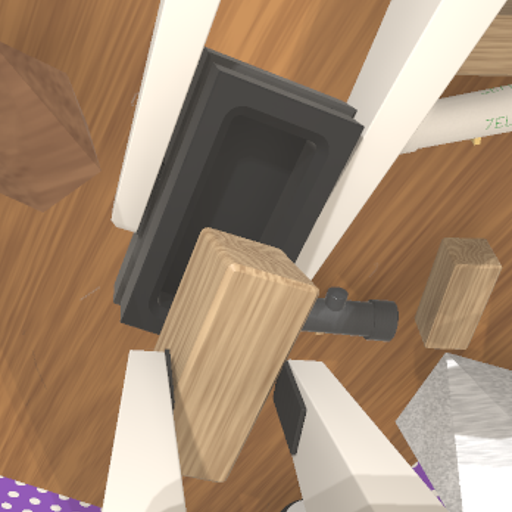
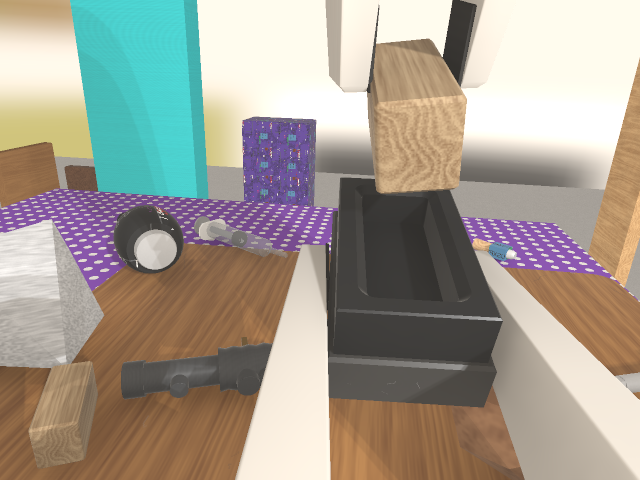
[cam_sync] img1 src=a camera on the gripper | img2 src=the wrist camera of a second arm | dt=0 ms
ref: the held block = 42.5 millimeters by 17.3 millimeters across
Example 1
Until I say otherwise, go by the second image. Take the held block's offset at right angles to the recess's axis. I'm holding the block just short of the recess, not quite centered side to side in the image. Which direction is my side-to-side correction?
Rightward.
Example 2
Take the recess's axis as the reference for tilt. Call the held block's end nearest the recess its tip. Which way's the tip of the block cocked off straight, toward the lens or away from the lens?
Away
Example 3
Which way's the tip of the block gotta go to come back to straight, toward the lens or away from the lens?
Toward
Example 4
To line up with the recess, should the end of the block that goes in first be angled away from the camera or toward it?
toward
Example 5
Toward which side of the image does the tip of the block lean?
Right
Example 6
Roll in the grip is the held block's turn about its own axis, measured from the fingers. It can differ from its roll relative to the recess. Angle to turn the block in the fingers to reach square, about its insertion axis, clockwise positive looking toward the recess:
-15°
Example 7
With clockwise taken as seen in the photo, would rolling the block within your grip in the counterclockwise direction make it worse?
No
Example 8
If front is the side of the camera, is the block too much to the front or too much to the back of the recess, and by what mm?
Too much to the back, 17.8 mm.
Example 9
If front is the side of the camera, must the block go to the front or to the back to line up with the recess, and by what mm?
To the front, 17.8 mm.
